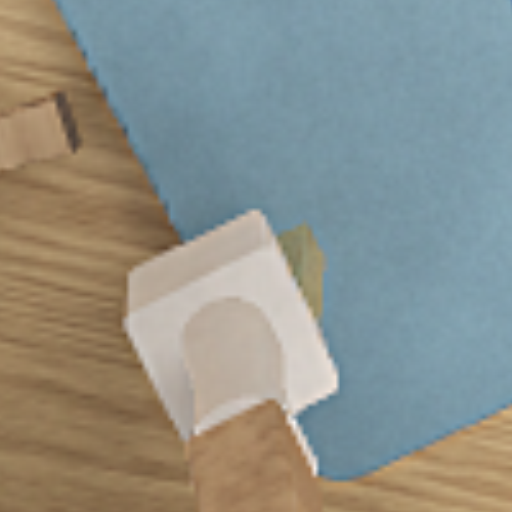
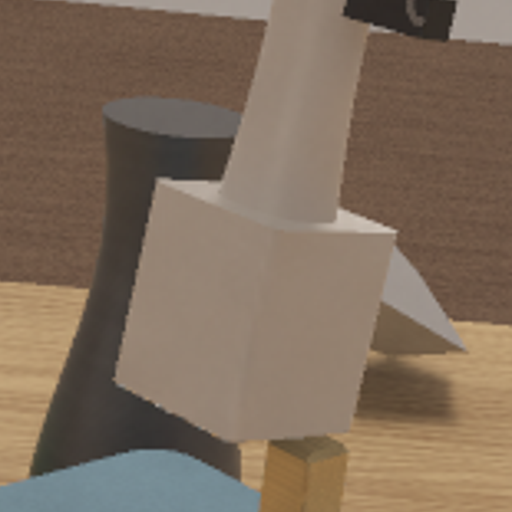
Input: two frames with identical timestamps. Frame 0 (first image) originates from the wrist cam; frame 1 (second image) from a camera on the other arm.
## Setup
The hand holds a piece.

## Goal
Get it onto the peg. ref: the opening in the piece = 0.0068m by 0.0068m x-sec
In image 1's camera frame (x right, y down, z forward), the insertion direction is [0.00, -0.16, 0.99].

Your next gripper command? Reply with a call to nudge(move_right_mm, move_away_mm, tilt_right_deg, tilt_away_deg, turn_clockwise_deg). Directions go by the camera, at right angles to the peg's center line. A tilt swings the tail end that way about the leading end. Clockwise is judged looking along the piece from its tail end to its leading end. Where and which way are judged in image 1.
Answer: nudge(8.1, 1.9, -6, 5, -1)
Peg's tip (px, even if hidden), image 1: [287, 325]
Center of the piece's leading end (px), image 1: [224, 304]
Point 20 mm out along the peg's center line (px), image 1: [280, 383]
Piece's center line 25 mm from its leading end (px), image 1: [234, 362]
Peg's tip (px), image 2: [309, 439]
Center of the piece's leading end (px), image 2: [231, 407]
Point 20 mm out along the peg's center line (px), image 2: [335, 256]
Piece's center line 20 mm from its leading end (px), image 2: [273, 221]
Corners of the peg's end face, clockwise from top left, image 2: [275, 435], [308, 426], [343, 443], [310, 453]
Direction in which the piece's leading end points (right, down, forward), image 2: [-0.21, 0.96, 0.19]
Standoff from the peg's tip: 2.2 mm
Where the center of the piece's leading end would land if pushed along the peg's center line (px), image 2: [228, 427]
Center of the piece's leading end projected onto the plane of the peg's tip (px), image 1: [225, 299]
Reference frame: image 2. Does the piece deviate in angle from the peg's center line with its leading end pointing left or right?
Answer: Left
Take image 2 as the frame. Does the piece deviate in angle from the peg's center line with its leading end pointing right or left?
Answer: Left
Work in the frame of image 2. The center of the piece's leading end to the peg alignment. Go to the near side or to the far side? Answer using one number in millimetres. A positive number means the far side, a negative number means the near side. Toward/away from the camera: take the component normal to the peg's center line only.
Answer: -0.3
